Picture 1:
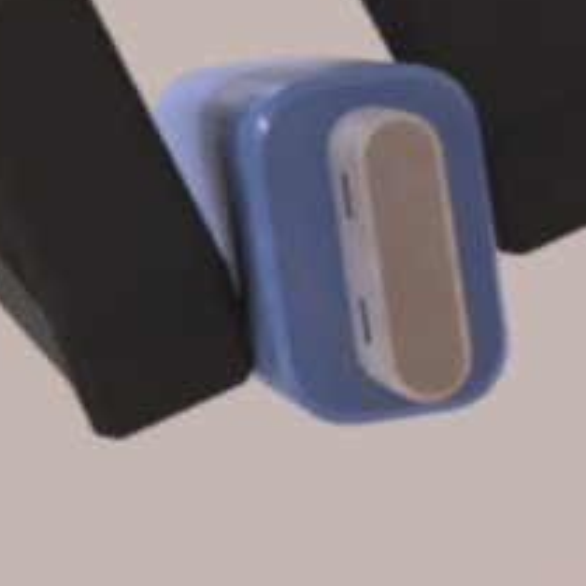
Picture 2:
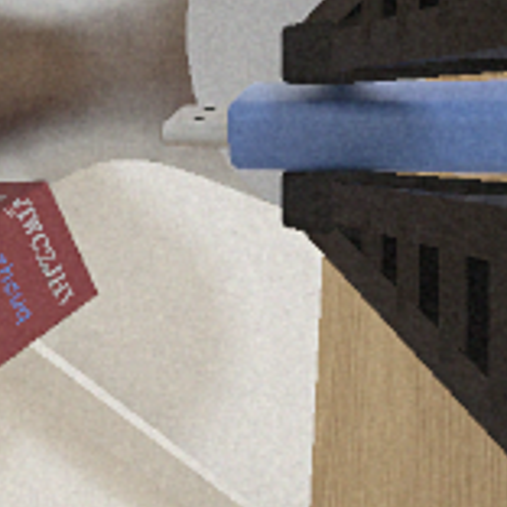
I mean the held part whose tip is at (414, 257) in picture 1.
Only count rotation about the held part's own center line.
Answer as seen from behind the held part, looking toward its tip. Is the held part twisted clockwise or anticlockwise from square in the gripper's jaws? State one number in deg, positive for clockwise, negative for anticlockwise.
-16
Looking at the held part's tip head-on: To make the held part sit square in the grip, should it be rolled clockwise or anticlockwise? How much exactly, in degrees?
16° anticlockwise
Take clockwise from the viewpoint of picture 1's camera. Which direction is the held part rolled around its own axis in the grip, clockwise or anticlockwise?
clockwise
